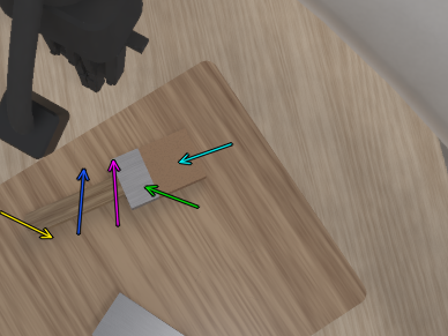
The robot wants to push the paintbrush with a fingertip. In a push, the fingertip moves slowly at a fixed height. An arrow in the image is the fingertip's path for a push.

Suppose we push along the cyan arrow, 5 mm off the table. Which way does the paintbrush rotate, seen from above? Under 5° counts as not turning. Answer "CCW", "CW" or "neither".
neither
